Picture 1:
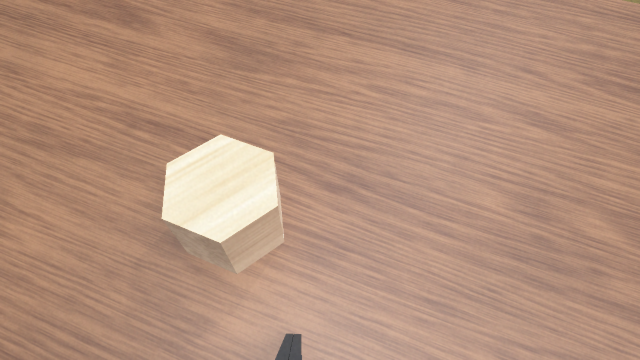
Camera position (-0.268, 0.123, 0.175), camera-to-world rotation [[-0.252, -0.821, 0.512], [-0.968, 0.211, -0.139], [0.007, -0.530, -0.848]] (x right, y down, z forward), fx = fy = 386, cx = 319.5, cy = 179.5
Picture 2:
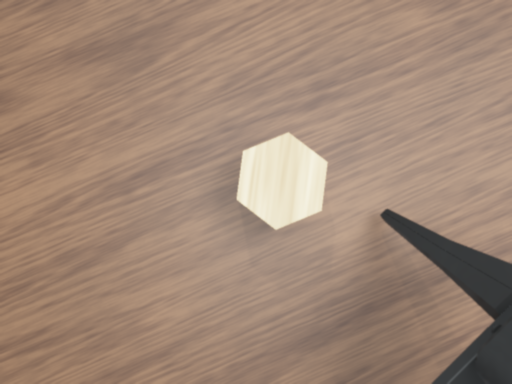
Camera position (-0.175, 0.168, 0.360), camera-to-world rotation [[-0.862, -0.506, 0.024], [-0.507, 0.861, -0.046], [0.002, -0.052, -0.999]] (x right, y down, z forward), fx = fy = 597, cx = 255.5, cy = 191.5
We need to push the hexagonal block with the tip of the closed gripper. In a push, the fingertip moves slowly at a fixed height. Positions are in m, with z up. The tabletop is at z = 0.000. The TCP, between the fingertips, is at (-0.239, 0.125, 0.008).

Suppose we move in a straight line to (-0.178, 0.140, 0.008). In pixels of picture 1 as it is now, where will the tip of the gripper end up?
(235, 218)

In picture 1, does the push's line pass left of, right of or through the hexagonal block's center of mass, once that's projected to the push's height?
Through it

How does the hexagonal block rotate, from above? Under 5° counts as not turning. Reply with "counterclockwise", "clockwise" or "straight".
straight

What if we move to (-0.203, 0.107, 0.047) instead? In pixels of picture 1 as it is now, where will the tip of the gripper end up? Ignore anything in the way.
(313, 209)

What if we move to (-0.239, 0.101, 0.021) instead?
(352, 318)

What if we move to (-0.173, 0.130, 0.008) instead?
(255, 203)

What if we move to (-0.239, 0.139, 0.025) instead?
(254, 341)
